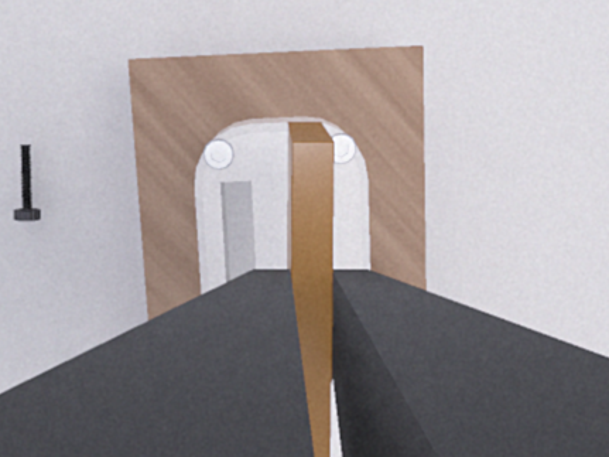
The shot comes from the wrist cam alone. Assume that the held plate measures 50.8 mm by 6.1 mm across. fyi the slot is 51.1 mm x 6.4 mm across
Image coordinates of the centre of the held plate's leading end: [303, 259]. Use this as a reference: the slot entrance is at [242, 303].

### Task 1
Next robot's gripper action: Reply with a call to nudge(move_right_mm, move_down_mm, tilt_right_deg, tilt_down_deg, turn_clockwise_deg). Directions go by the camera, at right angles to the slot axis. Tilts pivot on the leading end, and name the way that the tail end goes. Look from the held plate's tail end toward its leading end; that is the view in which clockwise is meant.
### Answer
nudge(-12.1, 13.5, 0, 0, -3)

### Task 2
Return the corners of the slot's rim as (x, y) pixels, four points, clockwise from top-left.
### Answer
[219, 182], [251, 180], [263, 417], [233, 418]

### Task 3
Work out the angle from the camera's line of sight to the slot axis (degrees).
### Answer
16°

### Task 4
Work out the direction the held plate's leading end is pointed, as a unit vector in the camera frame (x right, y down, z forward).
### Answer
[-0.01, -0.21, 0.98]

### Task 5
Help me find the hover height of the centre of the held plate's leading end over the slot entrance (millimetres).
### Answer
18 mm

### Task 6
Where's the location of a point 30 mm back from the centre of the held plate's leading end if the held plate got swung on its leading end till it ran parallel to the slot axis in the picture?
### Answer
[309, 302]

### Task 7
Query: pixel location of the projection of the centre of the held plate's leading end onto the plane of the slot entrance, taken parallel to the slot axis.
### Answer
[300, 239]
